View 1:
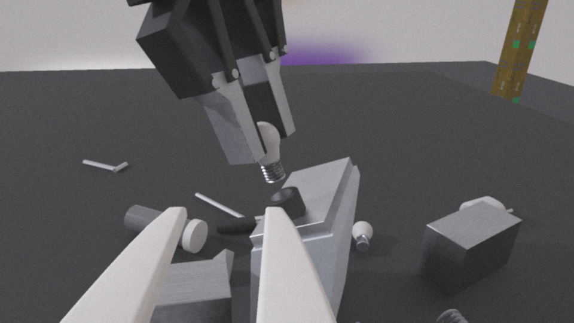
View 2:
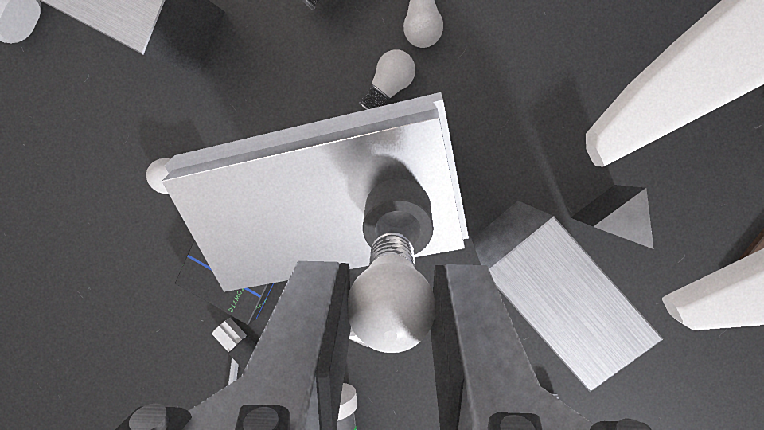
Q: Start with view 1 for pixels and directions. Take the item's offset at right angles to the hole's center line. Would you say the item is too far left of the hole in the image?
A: No
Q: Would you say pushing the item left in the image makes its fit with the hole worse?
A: No
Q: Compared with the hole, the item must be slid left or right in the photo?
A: Left
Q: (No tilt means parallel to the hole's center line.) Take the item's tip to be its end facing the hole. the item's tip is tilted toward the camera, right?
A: no
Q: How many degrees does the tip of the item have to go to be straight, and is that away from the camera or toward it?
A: 4°, toward the camera
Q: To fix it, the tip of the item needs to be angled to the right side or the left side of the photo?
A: It needs to be angled to the right side.
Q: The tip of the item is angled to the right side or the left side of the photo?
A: It is angled to the left side.
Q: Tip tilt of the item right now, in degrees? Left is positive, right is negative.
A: +4°
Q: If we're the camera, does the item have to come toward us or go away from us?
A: toward us
